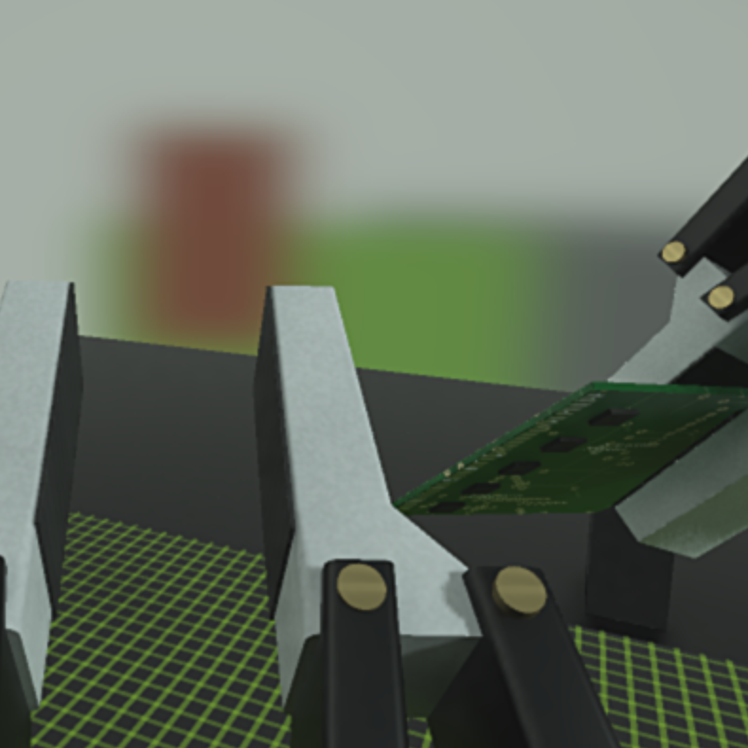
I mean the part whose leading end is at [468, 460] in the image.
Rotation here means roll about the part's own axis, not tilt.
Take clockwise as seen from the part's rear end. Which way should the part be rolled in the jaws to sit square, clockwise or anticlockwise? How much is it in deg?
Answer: 19° clockwise
